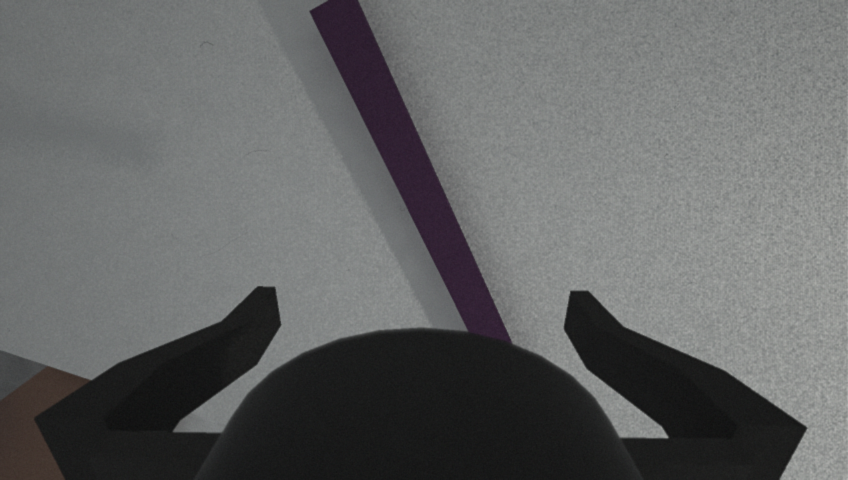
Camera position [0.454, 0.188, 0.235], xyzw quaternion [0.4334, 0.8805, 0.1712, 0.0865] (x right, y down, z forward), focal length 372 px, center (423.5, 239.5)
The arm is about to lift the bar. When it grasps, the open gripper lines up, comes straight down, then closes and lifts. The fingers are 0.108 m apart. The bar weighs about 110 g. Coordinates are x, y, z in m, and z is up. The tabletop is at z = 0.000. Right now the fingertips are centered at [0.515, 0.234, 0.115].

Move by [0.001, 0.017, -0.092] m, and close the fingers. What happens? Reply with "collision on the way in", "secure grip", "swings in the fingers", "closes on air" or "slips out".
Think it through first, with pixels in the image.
Open fingertips: [356, 241] and [532, 243]
Their height above the table: 0.023 m
Way in: clear.
Between the pads: nothing. They close 0.004 m short of it.
Answer: closes on air

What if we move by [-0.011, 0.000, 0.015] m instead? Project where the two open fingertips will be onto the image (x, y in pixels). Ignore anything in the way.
[278, 308] and [607, 312]

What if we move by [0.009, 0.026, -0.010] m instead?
[330, 340] and [585, 343]

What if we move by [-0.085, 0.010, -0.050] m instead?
[437, 123] and [684, 127]

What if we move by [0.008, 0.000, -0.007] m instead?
[274, 310] and [545, 314]
